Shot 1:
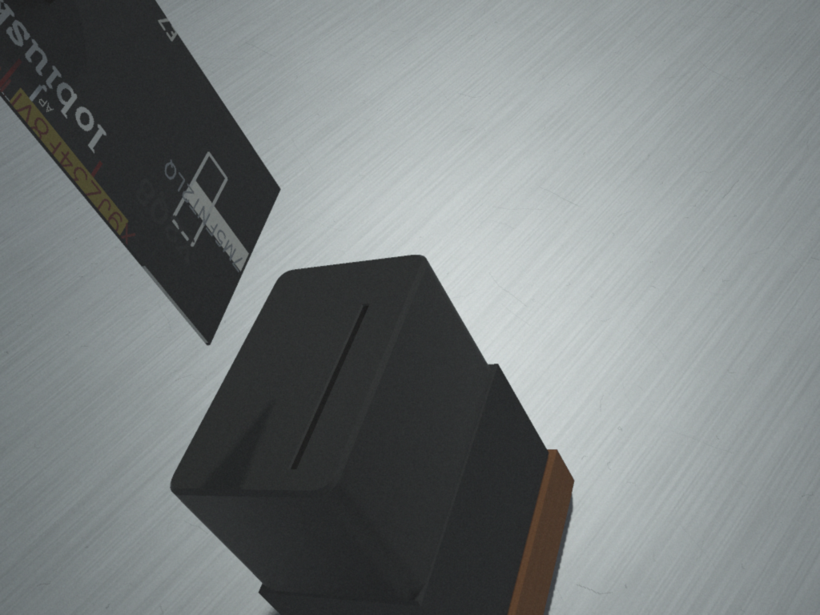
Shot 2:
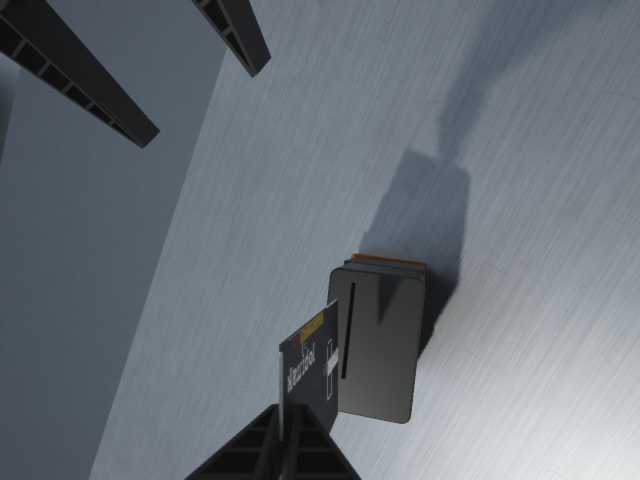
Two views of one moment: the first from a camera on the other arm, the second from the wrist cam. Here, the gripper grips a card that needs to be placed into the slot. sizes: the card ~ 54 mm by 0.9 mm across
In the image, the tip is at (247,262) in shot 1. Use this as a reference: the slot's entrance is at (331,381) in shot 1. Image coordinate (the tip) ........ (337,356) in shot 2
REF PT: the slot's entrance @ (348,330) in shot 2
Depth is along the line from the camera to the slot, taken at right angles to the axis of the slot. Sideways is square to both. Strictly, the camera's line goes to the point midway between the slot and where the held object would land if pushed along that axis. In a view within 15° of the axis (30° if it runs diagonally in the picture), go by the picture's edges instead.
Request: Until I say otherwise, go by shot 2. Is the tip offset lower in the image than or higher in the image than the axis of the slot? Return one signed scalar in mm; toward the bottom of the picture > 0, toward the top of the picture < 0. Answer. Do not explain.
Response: 3

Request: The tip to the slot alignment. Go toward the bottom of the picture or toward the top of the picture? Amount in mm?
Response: 3 mm up

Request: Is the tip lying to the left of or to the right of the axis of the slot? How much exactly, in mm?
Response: 1 mm right

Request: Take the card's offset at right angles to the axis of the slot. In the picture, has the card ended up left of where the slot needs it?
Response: No

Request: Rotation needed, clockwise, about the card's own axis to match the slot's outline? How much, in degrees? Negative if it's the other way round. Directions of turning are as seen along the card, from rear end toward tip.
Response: 6
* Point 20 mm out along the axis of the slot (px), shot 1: (293,330)
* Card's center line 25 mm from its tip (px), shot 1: (189,183)
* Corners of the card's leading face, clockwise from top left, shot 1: (276,193), (279,193), (212,341), (209,341)
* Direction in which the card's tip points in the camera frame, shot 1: [0.42, 0.68, 0.60]
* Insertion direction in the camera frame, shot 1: [0.42, 0.68, 0.60]
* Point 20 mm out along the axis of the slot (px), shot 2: (342,339)
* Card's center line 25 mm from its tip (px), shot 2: (326,372)
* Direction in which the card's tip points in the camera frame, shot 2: [0.22, -0.01, 0.98]
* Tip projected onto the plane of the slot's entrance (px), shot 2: (350,335)
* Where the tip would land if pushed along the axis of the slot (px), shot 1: (329,374)
